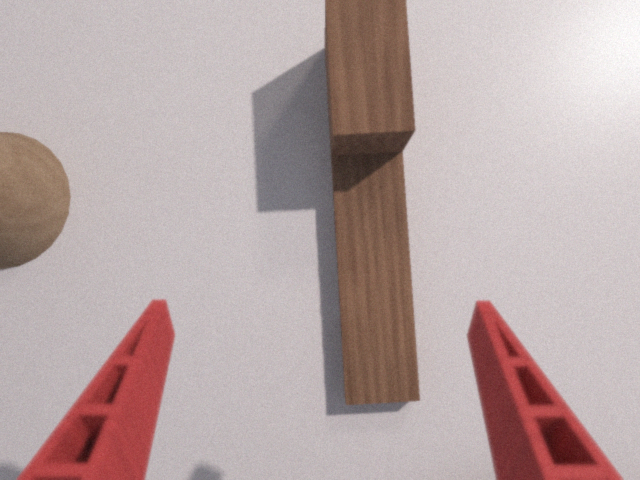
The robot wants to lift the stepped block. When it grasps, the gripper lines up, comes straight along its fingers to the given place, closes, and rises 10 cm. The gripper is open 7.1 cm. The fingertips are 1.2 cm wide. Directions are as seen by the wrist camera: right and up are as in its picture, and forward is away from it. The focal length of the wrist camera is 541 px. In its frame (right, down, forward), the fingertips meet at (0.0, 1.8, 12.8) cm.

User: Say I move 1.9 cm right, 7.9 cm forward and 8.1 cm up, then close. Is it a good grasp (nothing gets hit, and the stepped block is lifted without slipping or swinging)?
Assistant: Yes.
